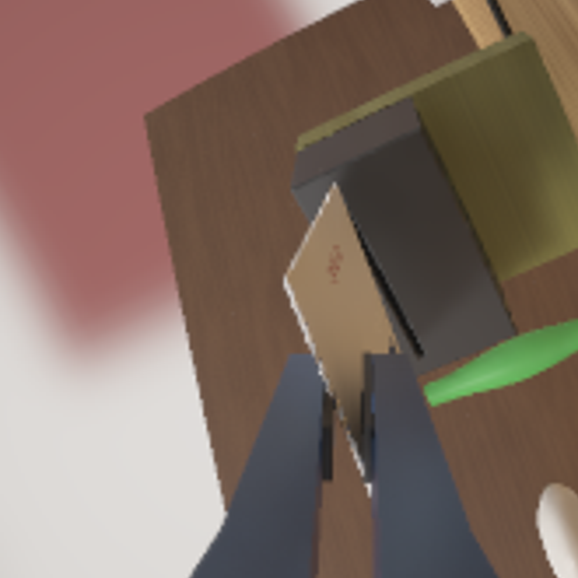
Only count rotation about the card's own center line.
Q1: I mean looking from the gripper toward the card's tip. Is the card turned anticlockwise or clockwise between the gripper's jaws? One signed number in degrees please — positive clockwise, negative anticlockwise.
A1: -21
